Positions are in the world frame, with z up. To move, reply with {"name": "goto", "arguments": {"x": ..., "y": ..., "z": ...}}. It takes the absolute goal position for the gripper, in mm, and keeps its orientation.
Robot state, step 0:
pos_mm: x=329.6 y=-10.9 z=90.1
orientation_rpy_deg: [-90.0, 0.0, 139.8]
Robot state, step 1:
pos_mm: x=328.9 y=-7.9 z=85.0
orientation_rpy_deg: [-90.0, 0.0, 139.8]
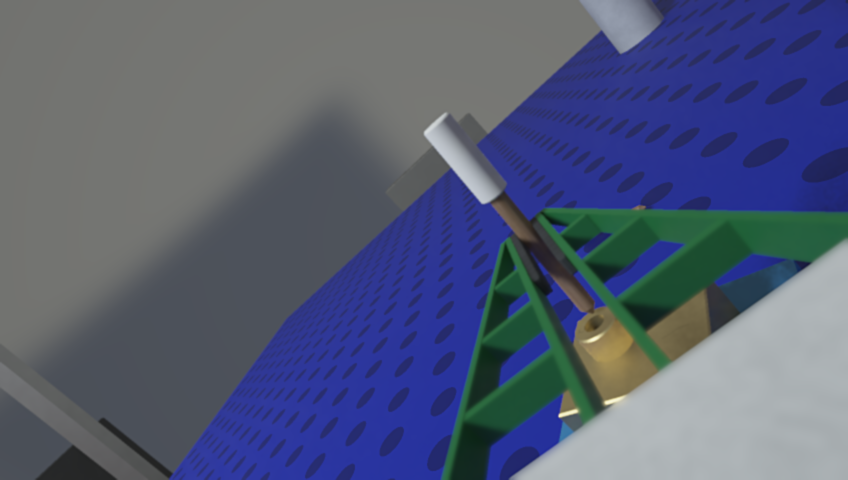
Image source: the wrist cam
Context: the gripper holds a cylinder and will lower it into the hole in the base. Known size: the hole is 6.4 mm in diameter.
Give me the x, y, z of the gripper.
x=328.9 y=-7.9 z=85.0
